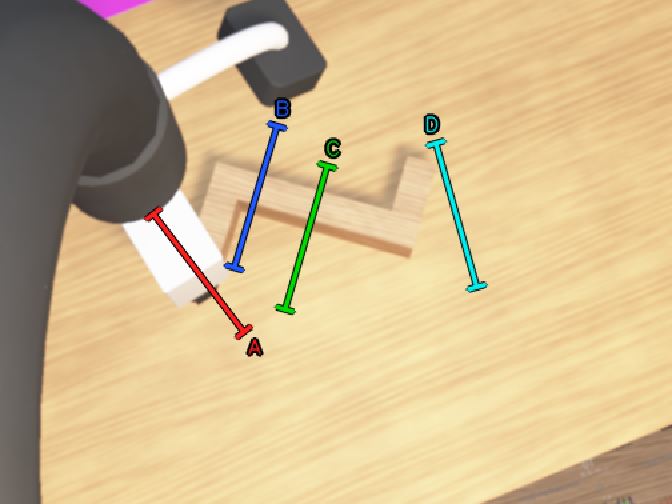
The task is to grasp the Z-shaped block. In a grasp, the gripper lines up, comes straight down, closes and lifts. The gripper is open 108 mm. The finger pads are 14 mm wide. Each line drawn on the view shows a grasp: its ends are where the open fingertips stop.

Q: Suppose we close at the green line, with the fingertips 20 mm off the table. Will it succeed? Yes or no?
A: Yes
